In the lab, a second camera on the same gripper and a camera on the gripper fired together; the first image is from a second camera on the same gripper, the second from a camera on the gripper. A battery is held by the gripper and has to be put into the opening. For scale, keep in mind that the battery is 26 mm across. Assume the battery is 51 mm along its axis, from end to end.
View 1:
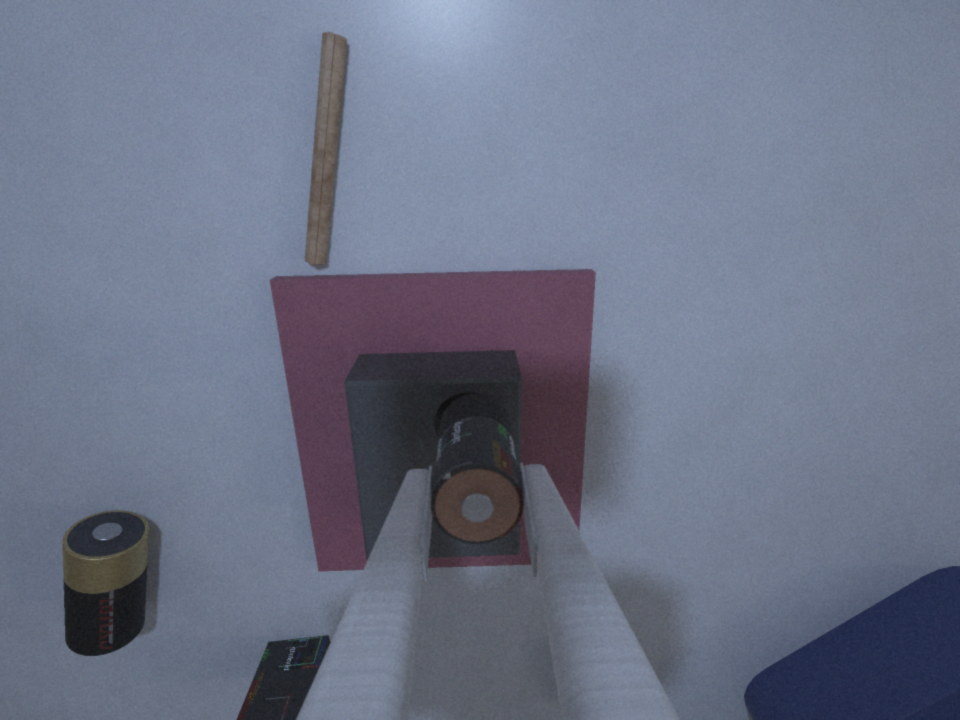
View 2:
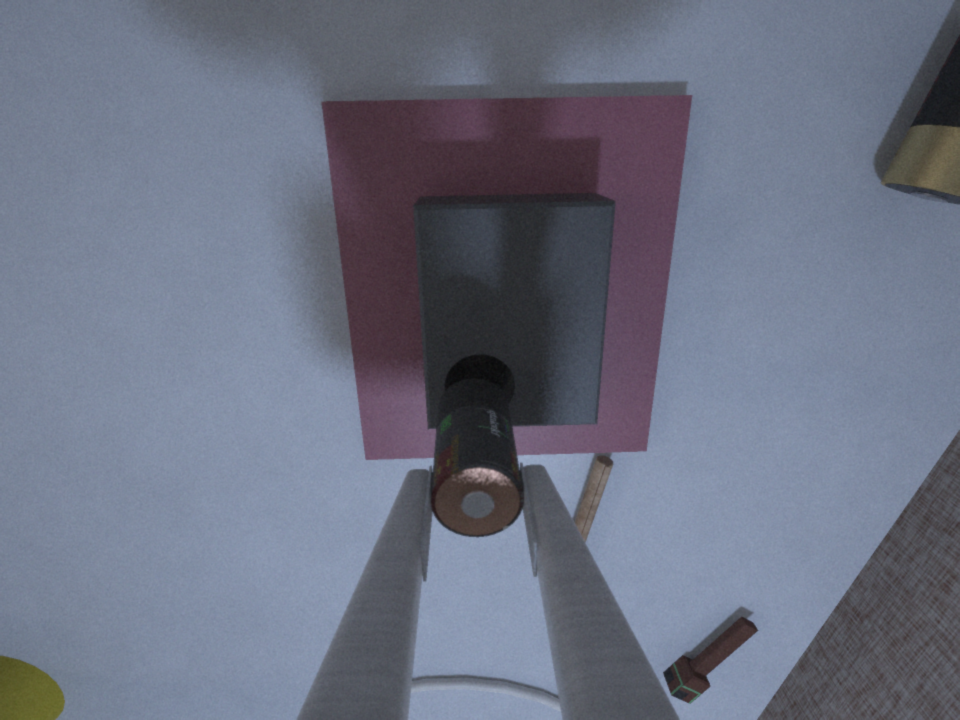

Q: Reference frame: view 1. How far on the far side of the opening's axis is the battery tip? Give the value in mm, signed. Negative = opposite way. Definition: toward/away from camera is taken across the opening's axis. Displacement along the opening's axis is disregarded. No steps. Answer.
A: -4

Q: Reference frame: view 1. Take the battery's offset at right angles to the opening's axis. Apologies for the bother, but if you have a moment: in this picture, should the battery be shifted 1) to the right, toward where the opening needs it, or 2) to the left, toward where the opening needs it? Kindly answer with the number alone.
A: 2

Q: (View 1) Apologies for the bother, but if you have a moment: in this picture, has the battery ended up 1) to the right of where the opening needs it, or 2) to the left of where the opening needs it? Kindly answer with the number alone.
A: 1

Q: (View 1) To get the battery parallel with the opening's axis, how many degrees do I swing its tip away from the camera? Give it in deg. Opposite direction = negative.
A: -2.3

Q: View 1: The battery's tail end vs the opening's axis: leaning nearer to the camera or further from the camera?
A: Nearer
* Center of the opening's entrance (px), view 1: x=468, y=423
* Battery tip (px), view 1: x=475, y=426
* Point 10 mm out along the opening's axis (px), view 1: x=468, y=436
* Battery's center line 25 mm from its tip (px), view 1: x=476, y=460
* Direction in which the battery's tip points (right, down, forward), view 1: [-0.02, -0.32, 0.95]
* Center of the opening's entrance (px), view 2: x=479, y=386
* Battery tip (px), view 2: x=473, y=409
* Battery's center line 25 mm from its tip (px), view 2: x=475, y=449
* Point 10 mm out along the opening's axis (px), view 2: x=480, y=399
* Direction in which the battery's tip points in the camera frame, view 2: [-0.03, -0.43, 0.90]
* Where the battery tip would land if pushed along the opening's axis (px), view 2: x=472, y=397
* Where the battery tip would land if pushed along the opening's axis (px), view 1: x=475, y=413
